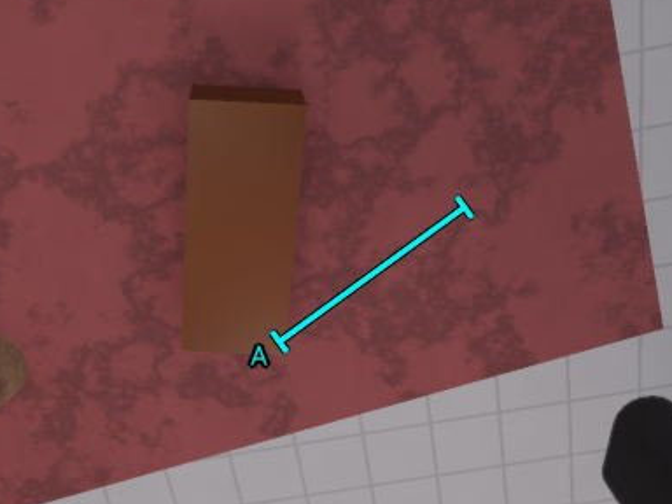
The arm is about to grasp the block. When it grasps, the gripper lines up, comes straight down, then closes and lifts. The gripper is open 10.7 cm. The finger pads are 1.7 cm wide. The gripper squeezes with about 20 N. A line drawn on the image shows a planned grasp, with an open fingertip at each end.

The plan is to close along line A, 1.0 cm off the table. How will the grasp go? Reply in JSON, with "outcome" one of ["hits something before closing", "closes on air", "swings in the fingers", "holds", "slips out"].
{"outcome": "hits something before closing"}
